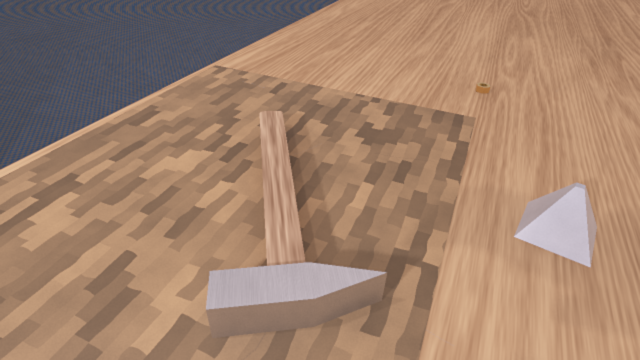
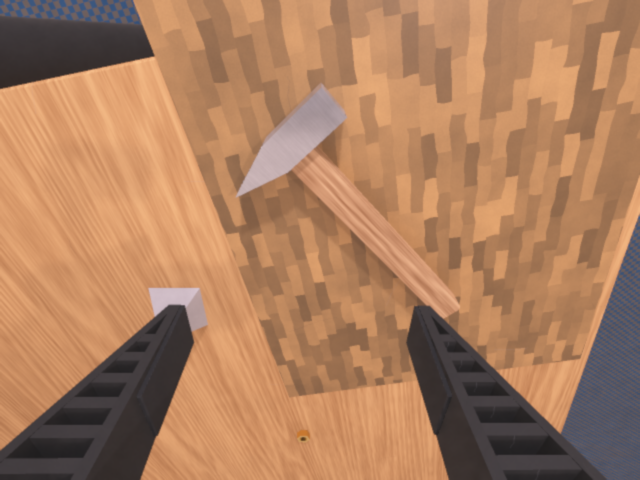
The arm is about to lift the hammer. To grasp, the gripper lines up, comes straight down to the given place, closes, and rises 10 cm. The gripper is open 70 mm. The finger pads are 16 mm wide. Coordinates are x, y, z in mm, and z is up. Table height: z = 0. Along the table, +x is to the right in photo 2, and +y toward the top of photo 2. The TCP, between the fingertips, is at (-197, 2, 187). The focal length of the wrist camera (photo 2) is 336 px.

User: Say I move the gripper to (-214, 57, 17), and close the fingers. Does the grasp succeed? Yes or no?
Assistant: No

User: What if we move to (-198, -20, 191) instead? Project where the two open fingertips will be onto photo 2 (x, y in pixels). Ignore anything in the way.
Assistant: (198, 381) and (403, 381)

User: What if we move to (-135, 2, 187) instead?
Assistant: (388, 321) and (602, 322)
